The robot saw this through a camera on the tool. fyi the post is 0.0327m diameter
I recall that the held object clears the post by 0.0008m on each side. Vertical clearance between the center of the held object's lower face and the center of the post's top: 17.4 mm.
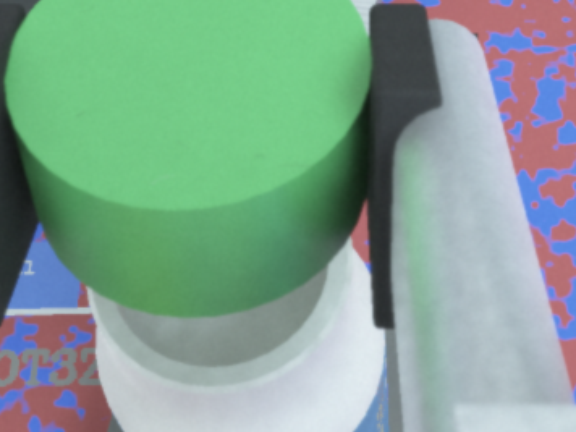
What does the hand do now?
Tilt the held object's top 5.0° left and 9.0° towards the camera, pivoting on its leading end. Shift the held object 1 mm left and 3 mm towards the camera. Then push it straight on.

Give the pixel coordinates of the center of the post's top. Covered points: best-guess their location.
[218, 259]

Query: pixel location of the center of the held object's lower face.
[203, 173]

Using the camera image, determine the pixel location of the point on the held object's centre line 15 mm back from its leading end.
[192, 87]

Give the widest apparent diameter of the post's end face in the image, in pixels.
260 px

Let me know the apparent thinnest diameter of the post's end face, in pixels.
236 px

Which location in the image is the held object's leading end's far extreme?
[167, 55]

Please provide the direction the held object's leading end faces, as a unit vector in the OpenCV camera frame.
[0.01, 0.69, 0.73]

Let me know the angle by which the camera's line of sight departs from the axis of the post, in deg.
24.3°

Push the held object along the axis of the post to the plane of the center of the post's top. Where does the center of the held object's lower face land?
[220, 237]

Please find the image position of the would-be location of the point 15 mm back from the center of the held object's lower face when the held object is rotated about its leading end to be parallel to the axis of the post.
[185, 108]
